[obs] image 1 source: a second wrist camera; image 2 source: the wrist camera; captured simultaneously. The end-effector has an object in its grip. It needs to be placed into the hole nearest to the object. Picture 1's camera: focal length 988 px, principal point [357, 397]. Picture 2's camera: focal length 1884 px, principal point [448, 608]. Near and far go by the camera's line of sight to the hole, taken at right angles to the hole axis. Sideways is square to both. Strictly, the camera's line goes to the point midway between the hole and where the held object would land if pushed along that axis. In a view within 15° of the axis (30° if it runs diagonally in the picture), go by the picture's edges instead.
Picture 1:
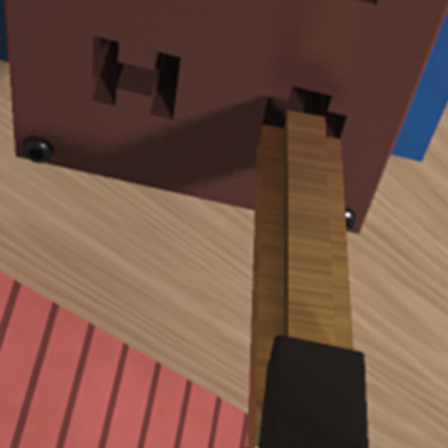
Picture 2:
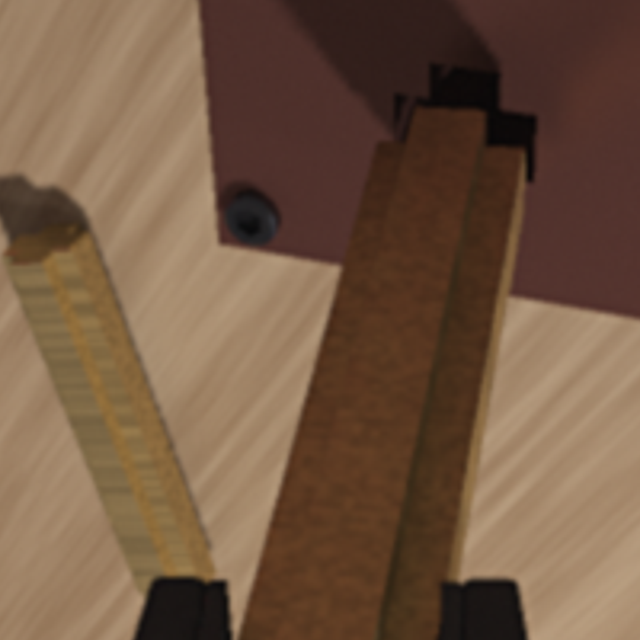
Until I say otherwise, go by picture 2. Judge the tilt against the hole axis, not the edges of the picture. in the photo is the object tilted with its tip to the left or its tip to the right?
left
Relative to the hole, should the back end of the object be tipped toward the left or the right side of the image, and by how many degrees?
Toward the left side, 12 degrees
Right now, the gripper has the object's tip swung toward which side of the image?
Left
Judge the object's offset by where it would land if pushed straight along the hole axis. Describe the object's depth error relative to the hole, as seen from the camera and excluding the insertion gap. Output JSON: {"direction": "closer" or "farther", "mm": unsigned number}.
{"direction": "closer", "mm": 1.2}
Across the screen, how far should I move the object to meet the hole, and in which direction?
0.9 mm to the left
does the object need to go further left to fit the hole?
yes
